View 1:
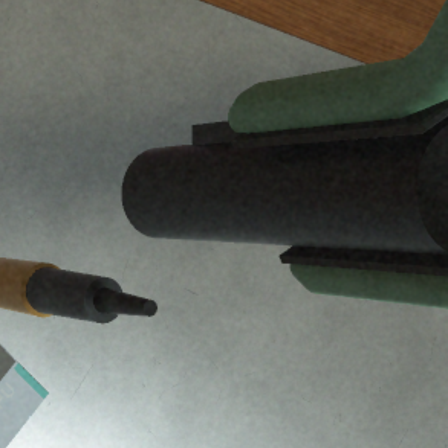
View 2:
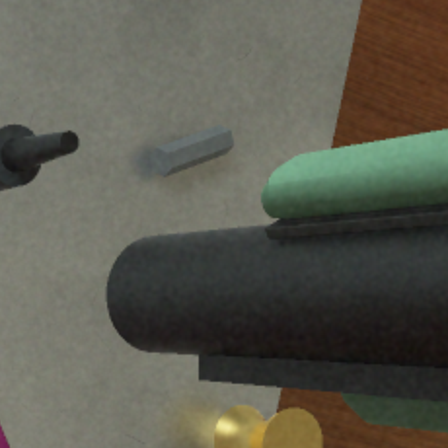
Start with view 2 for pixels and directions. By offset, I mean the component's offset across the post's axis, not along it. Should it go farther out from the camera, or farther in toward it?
Farther in toward the camera, 3 mm.
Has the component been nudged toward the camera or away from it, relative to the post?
Away from it
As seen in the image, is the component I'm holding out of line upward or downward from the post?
downward
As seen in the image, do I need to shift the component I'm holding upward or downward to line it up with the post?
upward
